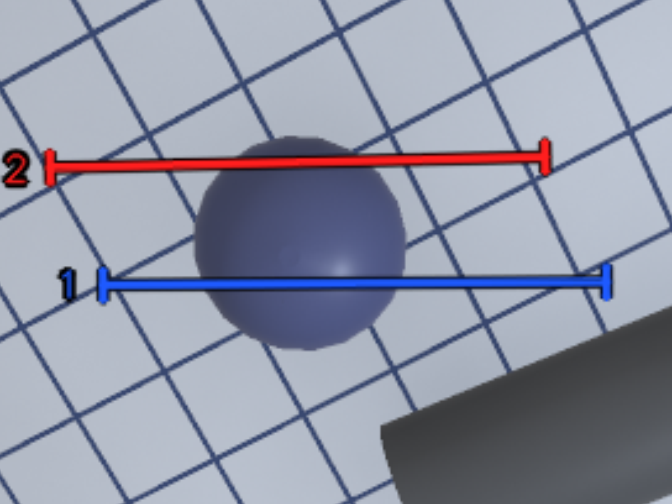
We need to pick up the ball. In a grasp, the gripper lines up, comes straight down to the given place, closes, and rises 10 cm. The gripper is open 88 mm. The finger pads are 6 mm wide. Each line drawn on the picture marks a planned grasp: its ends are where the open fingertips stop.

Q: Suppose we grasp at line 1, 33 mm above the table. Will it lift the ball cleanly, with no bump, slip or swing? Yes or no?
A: No
